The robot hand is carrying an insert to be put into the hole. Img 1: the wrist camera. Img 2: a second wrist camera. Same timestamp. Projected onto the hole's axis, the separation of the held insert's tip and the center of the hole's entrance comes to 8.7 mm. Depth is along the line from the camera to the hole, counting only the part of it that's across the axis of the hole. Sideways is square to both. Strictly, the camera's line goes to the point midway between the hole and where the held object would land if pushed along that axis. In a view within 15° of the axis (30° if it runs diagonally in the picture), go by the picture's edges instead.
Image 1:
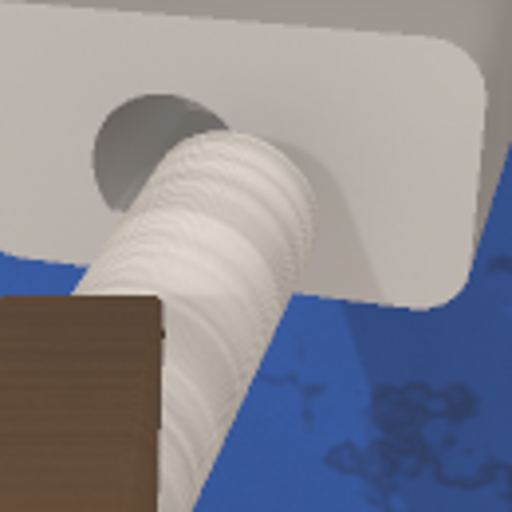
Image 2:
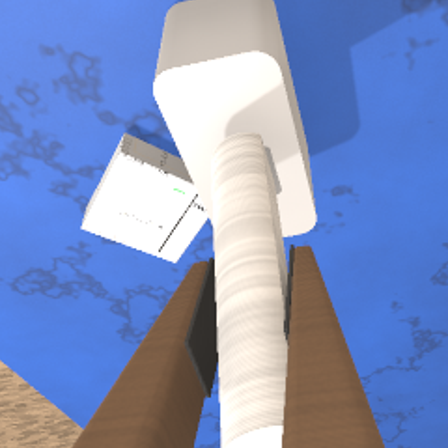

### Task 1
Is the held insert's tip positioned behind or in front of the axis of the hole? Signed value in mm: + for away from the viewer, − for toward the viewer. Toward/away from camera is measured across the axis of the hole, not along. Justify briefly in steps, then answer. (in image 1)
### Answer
Image 1: tip at (233,212), hole at (171,174)
Image 2: tip at (247,163), hole at (257,173)
Let g be the gap along the axis, d the offset away from image 1's camera, and s the offset to the right in image 1
s ≈ 9.1 mm
In image 1 it looks -1.0 mm out along the axis: 0.52 g + 0.85 d - 0.04 s = -1.0
In image 2 it looks -2.8 mm across the axis (right is positive): 0.94 d + 0.33 s = -2.8
Solving: g = 8.9 mm, d = -6.2 mm
=> -6.2
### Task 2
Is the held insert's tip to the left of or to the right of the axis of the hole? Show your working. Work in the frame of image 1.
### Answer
Tip at (233,212), hole at (171,174)
Gap along the axis ≈ 8.7 mm
Pushed straight in, it lands at (252,181)
Its miss has a component of 71.2 px to the right
Scale that way ≈ 7.78 px/mm
Offset = 71.2 / 7.78 = 9.2 mm
=> Right
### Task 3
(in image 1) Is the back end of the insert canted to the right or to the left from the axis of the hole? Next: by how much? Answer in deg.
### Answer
2° right
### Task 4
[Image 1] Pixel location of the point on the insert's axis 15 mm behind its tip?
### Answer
(197,276)
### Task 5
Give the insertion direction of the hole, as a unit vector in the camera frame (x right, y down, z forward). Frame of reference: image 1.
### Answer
[0.28, -0.59, 0.76]
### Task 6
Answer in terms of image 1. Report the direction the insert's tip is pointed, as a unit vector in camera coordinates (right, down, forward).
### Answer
[0.28, -0.63, 0.72]
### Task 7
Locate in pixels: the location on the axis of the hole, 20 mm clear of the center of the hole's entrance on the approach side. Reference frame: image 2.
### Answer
(258,215)
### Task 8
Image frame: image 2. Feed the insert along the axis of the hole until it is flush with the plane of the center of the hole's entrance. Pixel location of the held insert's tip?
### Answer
(247,146)
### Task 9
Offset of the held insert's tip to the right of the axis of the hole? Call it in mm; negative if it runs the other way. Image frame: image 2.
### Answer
-2.9
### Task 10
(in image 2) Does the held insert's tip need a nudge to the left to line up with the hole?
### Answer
No
